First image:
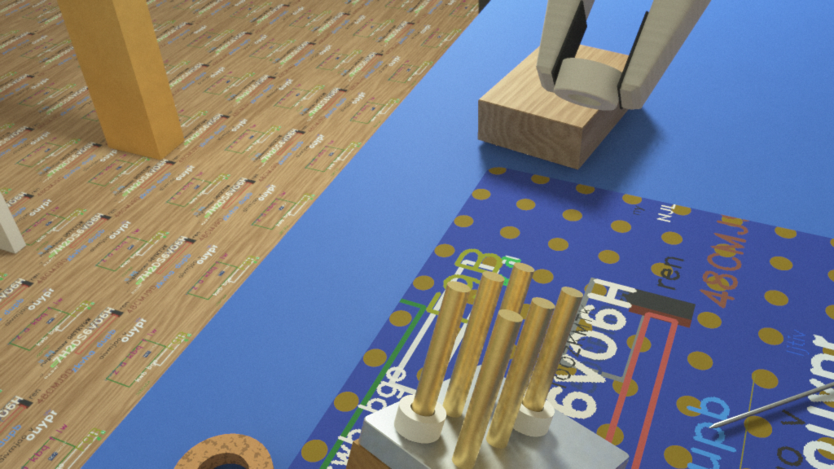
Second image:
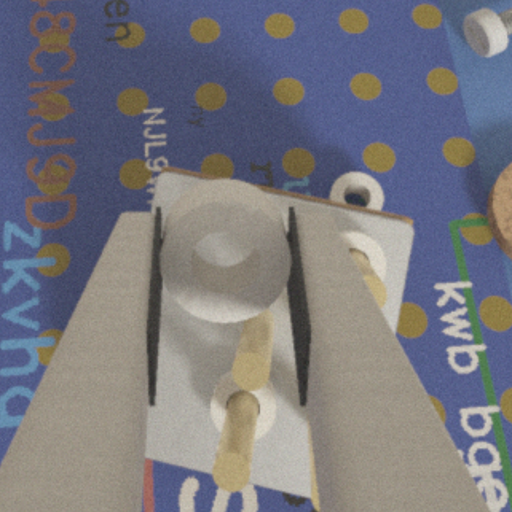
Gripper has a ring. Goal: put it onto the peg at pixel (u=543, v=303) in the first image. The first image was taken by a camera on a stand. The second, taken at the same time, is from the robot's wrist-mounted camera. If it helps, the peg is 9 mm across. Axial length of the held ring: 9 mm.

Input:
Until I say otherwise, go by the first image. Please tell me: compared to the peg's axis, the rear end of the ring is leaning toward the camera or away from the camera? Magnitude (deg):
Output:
away, 19°

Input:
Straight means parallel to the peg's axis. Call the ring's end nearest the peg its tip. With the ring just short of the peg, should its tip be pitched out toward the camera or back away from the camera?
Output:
Back away from the camera

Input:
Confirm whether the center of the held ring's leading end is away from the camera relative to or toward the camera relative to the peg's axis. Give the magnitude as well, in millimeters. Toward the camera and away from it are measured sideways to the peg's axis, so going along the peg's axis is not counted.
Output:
toward, 38.7 mm

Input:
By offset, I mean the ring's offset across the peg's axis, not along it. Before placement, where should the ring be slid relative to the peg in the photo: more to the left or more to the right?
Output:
It should be slid more to the right.

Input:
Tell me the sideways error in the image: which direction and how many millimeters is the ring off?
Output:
Left, 8.4 mm
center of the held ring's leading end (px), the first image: [584, 100]
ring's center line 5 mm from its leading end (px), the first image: [589, 84]
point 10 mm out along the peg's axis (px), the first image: [551, 279]
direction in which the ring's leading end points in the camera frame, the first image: [-0.30, 0.95, 0.01]
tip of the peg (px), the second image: [250, 371]
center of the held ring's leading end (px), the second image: [224, 236]
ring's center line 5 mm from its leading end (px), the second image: [224, 249]
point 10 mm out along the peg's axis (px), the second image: [248, 382]
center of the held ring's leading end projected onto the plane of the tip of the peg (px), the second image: [248, 204]
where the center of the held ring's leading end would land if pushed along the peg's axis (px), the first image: [507, 336]
